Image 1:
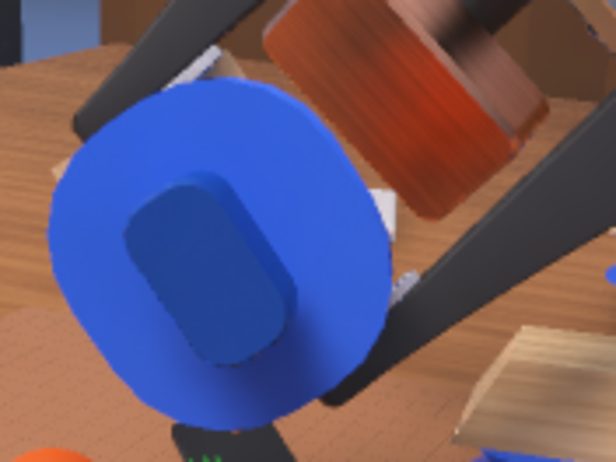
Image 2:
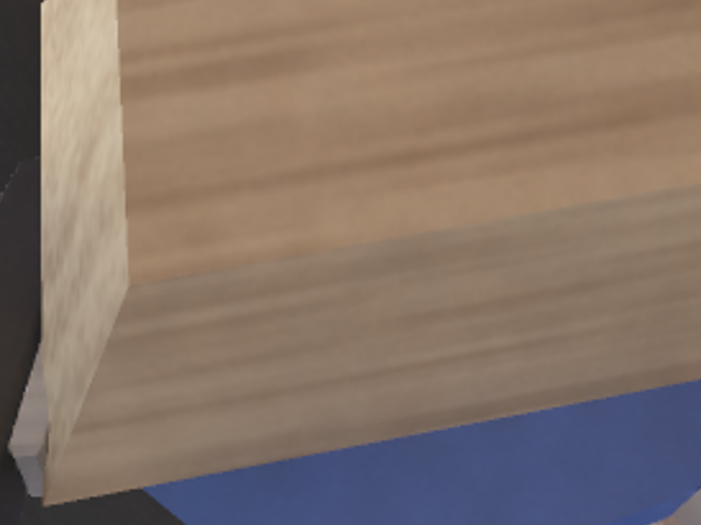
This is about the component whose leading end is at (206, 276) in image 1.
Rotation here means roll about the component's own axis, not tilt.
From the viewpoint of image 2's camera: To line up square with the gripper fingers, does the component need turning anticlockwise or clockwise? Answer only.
clockwise
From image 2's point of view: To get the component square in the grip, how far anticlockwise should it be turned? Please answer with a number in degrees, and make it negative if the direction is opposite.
-9
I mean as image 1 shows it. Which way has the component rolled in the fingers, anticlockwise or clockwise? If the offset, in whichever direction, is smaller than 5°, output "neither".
clockwise
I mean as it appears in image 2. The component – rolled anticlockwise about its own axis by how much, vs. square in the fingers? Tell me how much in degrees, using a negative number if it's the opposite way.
9
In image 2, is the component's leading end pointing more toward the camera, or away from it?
away
